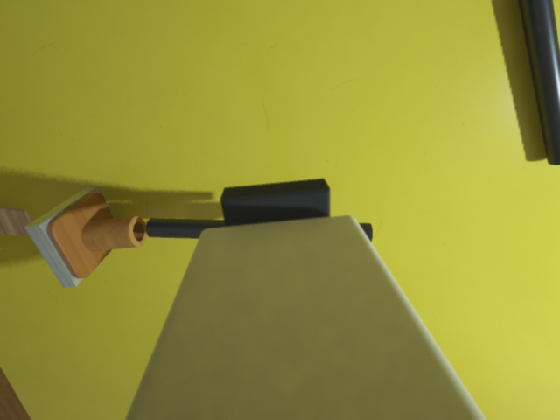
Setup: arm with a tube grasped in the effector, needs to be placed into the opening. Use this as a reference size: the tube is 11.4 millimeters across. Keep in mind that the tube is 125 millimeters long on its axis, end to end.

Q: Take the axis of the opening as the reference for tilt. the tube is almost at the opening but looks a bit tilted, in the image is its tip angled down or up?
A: its tip is angled up.

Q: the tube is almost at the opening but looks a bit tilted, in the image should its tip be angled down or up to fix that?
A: its tip should be angled down.

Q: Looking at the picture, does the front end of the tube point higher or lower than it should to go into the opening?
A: higher

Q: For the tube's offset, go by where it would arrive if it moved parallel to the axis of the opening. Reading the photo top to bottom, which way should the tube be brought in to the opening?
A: Toward the bottom

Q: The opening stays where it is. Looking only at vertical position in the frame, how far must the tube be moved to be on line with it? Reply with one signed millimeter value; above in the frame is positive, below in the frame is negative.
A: -1 mm
